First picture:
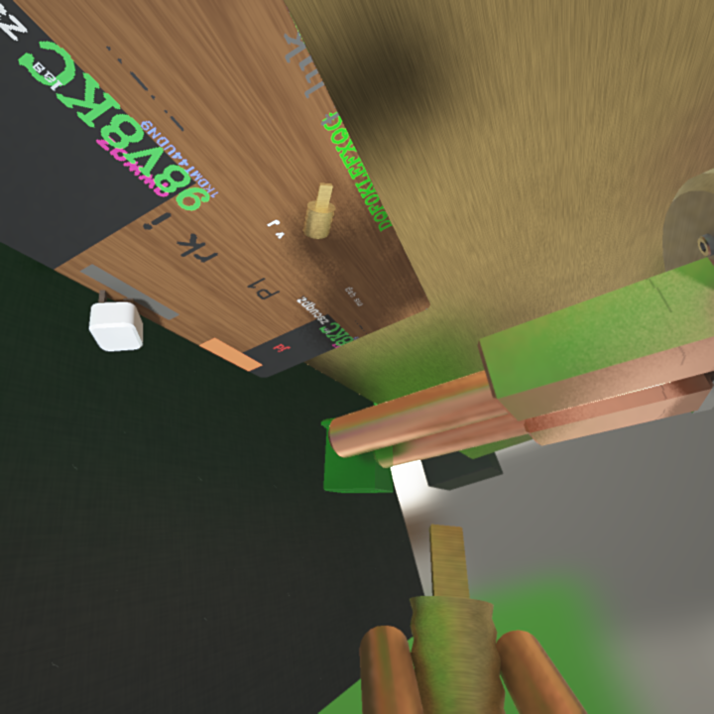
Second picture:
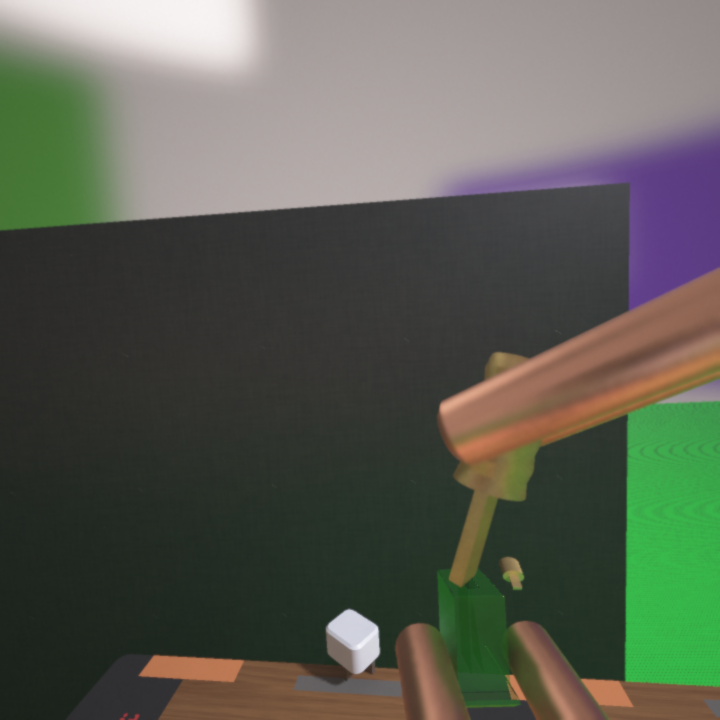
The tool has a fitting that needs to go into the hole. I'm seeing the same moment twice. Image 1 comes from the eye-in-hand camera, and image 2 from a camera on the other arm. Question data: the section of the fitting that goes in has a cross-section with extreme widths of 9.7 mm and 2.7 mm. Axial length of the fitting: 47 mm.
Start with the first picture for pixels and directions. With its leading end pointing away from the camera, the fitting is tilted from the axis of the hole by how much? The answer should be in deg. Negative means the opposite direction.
19
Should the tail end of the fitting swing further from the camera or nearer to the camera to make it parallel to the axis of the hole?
further
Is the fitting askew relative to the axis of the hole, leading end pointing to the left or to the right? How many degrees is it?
right, 1°
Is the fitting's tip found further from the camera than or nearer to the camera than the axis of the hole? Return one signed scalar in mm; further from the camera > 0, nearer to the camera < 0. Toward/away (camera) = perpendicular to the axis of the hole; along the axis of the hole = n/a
-4.0
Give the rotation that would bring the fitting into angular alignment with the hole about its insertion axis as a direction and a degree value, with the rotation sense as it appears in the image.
anticlockwise 34 deg
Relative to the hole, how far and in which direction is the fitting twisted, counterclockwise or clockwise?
It's twisted 34° clockwise.
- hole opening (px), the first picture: (358, 491)
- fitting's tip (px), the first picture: (445, 526)
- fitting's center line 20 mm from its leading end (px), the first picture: (451, 602)
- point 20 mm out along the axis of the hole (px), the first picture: (356, 558)
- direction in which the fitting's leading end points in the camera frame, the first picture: [0.07, -0.74, 0.66]
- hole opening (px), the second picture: (467, 581)
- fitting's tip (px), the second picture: (462, 577)
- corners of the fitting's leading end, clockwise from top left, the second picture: (449, 580), (463, 569), (474, 575), (461, 587)
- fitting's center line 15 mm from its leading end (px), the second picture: (482, 508)
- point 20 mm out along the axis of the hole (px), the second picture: (463, 504)
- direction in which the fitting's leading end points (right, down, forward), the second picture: [-0.30, 0.95, -0.04]
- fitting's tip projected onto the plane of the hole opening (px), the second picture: (465, 630)
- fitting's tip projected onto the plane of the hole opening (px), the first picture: (443, 492)
